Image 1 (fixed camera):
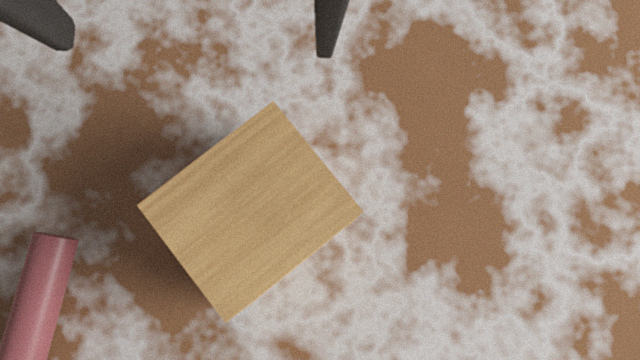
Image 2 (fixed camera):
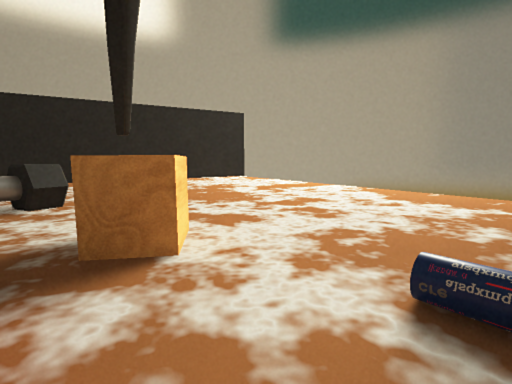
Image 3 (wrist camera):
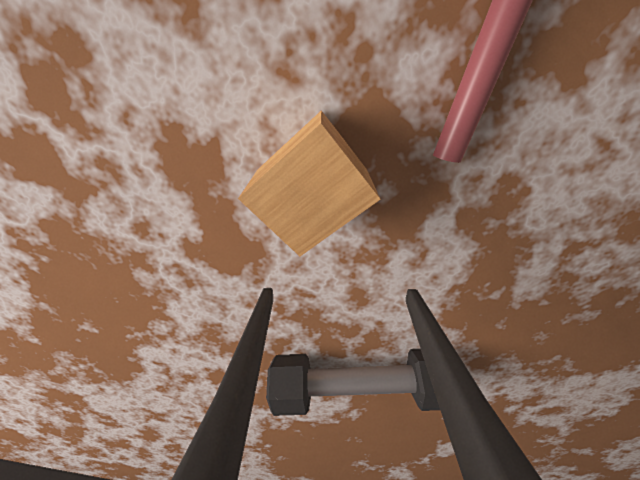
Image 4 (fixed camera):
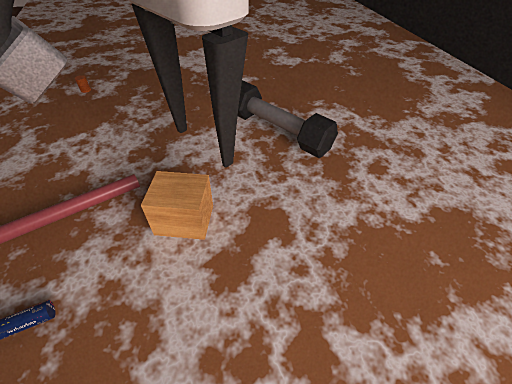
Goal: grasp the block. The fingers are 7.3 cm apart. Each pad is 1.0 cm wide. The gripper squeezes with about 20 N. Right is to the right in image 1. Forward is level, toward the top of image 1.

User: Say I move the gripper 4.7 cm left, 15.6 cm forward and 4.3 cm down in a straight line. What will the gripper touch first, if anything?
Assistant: The dumbbell
